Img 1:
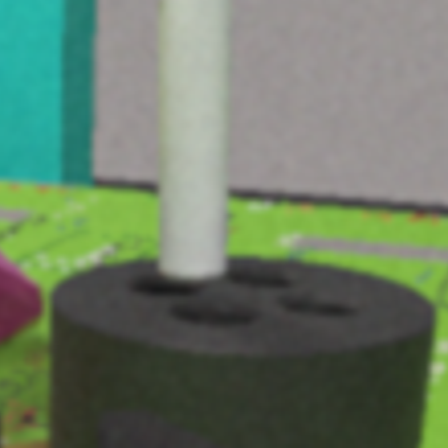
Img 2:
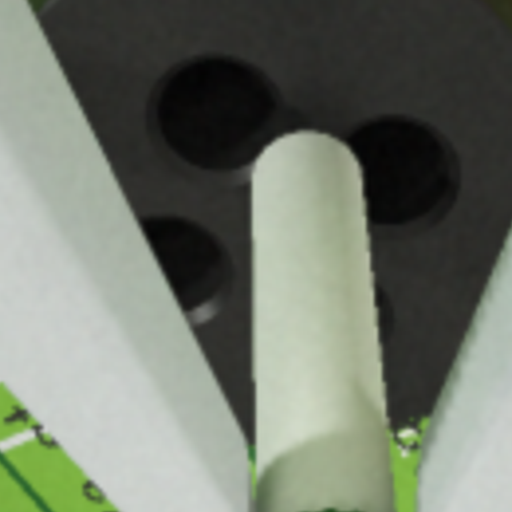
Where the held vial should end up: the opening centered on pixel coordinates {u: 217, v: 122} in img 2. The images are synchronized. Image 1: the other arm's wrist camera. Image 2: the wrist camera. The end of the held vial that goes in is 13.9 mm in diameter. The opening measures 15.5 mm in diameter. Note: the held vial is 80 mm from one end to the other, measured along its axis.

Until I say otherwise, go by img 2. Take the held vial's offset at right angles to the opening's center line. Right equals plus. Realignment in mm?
-12 mm

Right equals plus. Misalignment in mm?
12 mm

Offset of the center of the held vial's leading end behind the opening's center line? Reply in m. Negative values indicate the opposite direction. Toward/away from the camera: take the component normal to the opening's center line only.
0.004

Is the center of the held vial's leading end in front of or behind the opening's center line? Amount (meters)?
Behind, 0.004 m

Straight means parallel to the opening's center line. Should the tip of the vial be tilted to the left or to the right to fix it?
The tip should be tilted to the right.

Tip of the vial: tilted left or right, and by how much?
Left by 3°
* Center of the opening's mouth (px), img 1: [215, 313]
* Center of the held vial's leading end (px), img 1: [192, 272]
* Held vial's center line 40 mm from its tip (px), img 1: [195, 67]
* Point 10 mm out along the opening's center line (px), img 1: [218, 263]
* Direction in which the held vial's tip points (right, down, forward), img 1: [0.02, 0.95, 0.33]
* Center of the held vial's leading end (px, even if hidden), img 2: [306, 178]
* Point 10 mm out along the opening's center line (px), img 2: [212, 163]
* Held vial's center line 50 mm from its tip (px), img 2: [321, 426]
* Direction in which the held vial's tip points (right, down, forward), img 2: [-0.04, -0.73, 0.69]
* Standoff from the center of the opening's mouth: 0.005 m
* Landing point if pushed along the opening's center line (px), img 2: [307, 157]
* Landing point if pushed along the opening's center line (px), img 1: [190, 297]

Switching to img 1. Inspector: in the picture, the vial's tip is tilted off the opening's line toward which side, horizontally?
Right
